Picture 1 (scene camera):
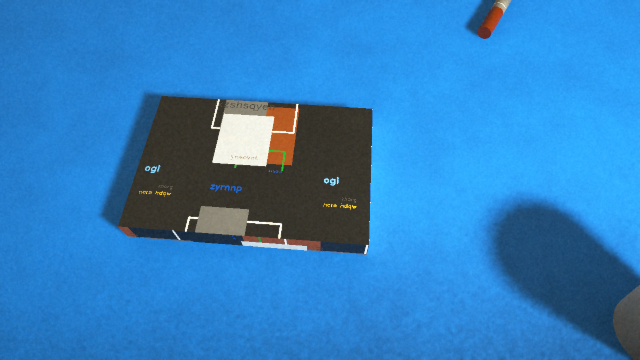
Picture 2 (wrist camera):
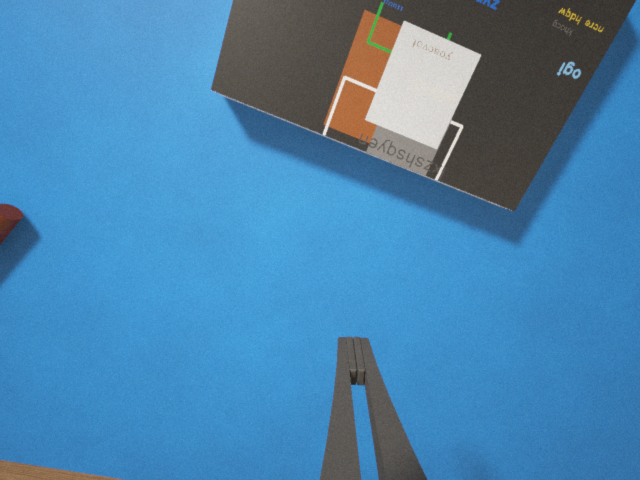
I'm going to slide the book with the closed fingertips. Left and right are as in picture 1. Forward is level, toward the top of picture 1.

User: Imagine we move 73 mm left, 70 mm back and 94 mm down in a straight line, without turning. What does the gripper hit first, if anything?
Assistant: Nothing
